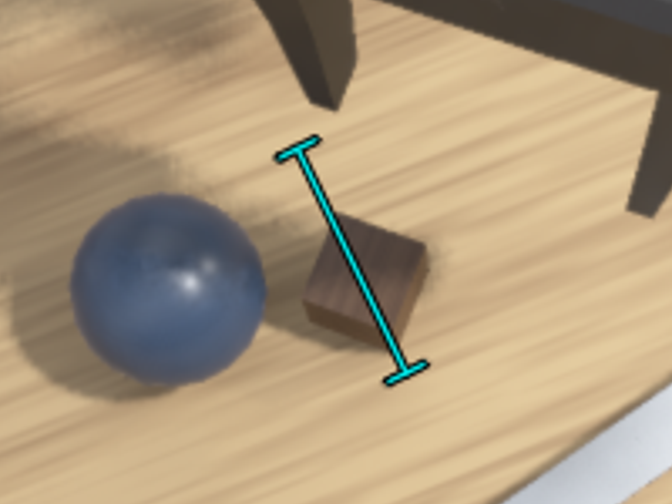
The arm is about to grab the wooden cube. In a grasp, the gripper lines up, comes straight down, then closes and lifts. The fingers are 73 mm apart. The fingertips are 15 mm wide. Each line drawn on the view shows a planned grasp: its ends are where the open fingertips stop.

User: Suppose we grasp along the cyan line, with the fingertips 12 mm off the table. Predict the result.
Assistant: It's held firmly, and lifts cleanly.
